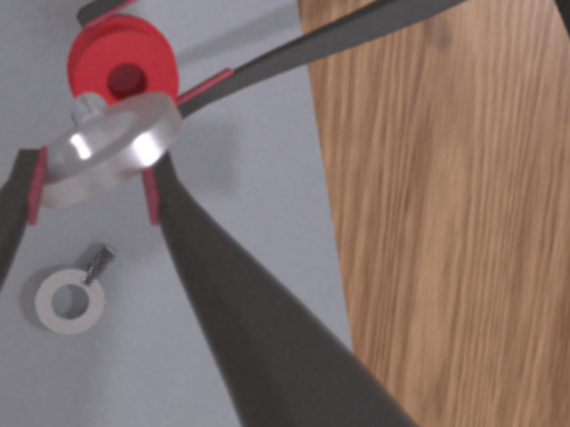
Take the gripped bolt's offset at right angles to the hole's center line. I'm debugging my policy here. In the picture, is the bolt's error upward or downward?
Downward

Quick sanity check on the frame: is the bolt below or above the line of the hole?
Below

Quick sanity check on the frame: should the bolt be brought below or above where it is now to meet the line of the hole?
Above

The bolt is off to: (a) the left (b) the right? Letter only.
a

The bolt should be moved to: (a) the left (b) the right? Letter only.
b

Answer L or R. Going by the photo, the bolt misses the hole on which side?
L

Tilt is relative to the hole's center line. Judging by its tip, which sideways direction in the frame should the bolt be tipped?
Right
